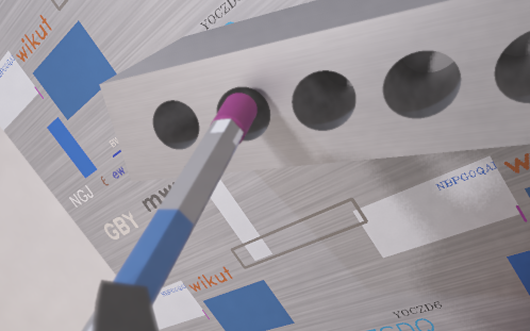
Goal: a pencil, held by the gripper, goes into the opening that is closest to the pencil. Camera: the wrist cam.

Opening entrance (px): (242, 114)
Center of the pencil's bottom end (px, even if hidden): (241, 107)
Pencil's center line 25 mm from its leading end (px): (212, 156)
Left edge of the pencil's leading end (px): (228, 105)
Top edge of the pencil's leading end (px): (242, 94)
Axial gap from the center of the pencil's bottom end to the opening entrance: 7 mm
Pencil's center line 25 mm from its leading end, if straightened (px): (207, 141)
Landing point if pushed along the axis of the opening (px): (248, 99)
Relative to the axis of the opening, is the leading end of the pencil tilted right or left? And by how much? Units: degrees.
Left, 4°
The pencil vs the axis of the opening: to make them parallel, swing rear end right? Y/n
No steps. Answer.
No
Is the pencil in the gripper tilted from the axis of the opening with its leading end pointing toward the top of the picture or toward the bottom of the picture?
Up
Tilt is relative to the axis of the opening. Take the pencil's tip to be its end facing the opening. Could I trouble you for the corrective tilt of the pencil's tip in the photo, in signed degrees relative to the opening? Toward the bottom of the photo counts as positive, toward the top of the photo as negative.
+9°
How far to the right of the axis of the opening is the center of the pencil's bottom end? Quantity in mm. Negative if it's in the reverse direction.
1
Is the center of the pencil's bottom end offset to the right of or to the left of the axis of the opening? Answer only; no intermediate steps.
Right
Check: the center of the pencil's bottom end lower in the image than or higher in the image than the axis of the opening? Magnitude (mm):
Higher, 5 mm
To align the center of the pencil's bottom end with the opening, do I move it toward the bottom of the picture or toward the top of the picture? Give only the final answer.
Down
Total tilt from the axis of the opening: 10°
